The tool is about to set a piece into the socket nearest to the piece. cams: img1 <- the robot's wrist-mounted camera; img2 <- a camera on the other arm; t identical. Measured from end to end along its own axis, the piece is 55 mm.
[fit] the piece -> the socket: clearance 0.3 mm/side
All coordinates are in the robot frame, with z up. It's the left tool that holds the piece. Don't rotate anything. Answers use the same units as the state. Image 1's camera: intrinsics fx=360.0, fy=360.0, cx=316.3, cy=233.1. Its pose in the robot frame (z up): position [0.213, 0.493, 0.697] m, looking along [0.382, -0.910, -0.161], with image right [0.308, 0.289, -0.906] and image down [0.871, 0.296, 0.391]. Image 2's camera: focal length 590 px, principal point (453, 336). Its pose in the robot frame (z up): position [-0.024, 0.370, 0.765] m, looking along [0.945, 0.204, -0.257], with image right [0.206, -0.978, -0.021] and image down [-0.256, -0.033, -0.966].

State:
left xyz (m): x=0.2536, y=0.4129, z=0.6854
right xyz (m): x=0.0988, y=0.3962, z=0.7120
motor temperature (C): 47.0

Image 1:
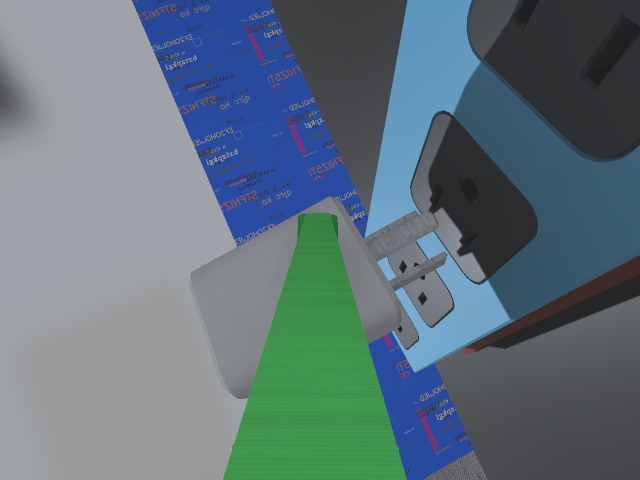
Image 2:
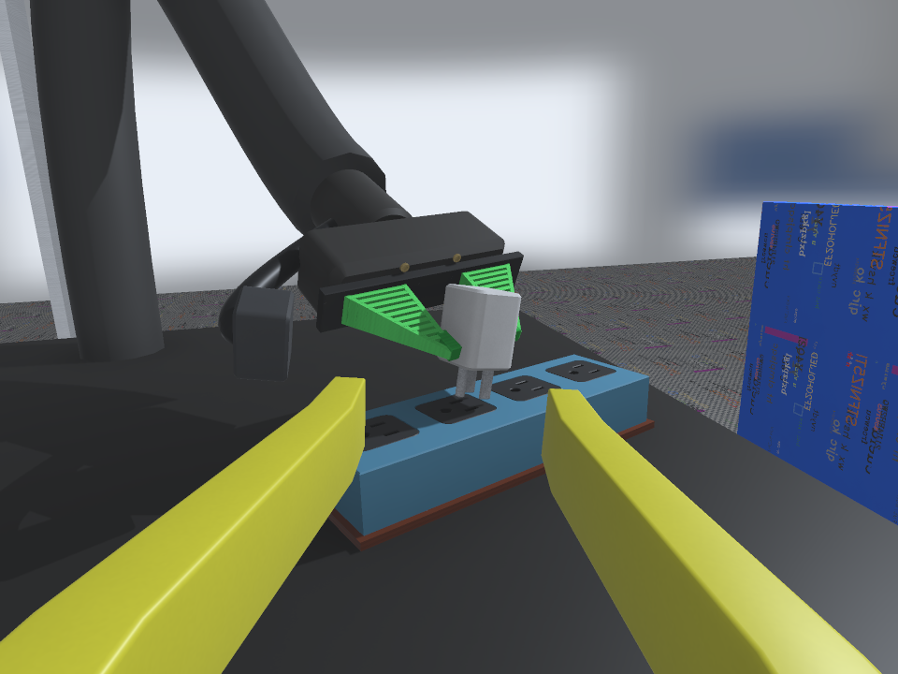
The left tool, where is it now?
x=0.2536, y=0.4129, z=0.6854
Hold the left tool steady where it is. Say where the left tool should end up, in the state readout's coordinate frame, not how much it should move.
x=0.2536, y=0.4129, z=0.6854
